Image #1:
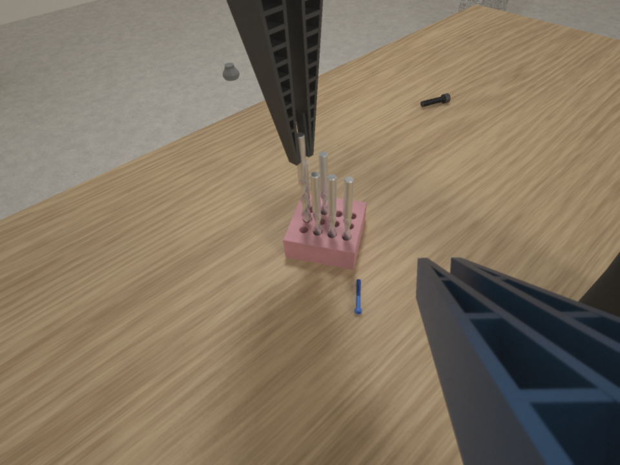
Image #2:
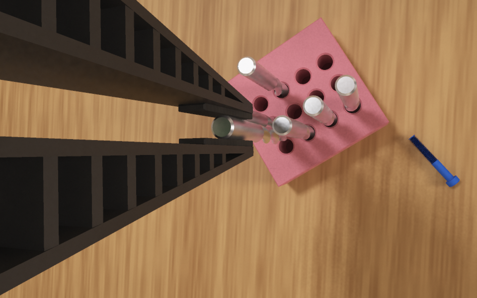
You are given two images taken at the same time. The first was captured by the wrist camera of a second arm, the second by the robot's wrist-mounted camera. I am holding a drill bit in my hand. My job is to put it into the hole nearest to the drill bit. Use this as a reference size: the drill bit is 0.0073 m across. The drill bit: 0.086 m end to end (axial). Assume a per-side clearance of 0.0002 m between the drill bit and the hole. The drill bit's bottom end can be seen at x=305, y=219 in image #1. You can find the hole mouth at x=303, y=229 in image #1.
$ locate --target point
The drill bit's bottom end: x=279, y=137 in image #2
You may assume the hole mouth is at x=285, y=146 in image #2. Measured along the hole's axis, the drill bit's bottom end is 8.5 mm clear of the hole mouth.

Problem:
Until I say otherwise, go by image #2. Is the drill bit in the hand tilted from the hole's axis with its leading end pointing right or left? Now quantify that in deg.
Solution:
0 degrees
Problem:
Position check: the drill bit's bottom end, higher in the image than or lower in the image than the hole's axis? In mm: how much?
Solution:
Higher, 4.2 mm
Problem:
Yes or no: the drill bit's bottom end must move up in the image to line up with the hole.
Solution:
No
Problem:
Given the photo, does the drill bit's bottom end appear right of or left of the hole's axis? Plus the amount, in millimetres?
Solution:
Left, 1.3 mm
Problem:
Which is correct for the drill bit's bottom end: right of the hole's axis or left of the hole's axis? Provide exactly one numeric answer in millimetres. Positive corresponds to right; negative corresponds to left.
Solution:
-1.3
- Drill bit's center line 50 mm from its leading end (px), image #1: x=302, y=175
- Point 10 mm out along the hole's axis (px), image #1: x=302, y=221
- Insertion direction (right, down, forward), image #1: [0.05, 0.66, 0.75]
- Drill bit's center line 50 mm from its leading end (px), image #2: x=253, y=132
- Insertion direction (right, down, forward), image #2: [0.30, 0.01, 0.95]
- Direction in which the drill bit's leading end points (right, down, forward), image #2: [0.29, 0.01, 0.96]
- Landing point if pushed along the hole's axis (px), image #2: x=283, y=138
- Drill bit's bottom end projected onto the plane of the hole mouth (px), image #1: x=305, y=226
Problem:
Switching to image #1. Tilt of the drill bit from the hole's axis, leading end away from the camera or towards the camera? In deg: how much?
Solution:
0 degrees
